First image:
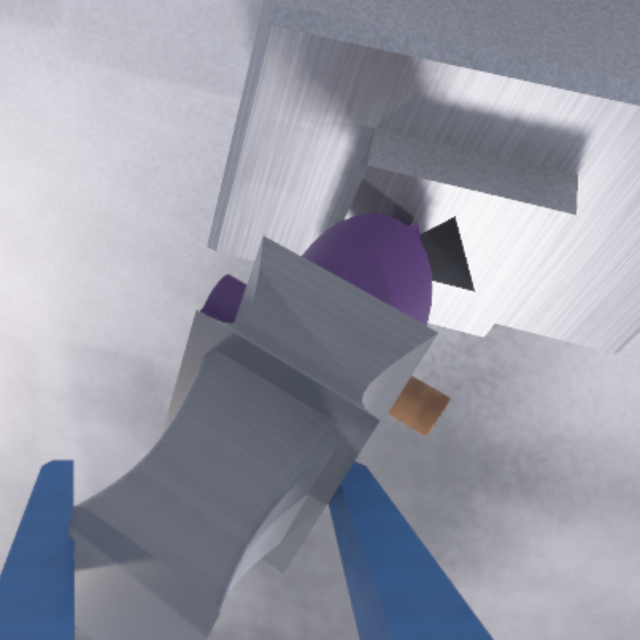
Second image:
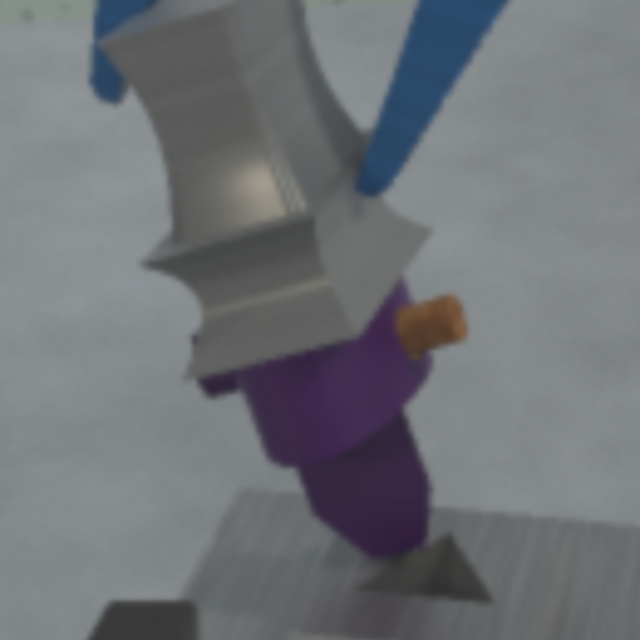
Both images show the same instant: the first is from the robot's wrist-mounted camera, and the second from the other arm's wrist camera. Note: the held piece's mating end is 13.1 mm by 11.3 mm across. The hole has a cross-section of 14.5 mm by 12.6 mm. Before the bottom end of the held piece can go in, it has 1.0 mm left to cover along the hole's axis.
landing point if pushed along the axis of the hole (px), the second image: (403, 554)

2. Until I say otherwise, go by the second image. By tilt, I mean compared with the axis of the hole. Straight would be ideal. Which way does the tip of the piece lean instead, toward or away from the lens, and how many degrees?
Toward the lens, 11°

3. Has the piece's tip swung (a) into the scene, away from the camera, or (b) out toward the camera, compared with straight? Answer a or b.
b
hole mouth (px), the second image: (433, 574)

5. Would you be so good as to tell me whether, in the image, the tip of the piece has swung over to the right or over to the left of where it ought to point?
It has swung 18° over to the right.

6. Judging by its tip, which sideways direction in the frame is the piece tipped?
Right
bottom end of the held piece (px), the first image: (407, 241)

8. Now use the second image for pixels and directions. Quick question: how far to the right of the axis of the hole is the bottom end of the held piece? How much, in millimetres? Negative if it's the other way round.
-3.0

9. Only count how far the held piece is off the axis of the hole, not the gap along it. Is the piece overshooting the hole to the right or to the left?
left
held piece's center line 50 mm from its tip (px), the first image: (189, 528)

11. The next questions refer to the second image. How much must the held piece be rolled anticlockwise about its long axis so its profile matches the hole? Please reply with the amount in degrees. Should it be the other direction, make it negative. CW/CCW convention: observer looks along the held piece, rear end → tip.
0
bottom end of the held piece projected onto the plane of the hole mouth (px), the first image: (408, 235)

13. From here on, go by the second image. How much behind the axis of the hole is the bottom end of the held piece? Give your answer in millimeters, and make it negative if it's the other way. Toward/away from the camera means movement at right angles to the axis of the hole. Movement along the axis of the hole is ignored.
3.9
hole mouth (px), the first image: (430, 258)
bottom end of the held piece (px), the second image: (403, 546)
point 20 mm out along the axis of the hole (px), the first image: (411, 389)
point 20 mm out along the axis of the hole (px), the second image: (430, 399)
